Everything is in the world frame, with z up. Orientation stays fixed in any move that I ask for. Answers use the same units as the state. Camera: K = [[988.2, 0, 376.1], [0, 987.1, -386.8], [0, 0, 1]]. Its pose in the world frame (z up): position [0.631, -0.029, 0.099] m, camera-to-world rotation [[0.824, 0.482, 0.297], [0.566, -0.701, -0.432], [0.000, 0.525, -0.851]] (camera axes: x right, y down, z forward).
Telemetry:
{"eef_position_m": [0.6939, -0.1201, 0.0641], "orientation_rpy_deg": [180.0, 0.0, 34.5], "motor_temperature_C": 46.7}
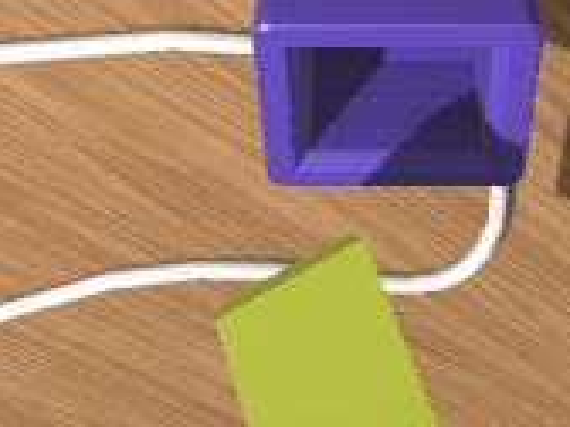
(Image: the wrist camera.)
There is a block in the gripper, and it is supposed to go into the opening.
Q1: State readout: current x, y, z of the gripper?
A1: [0.6939, -0.1201, 0.0641]

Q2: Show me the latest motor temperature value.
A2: 46.7 C
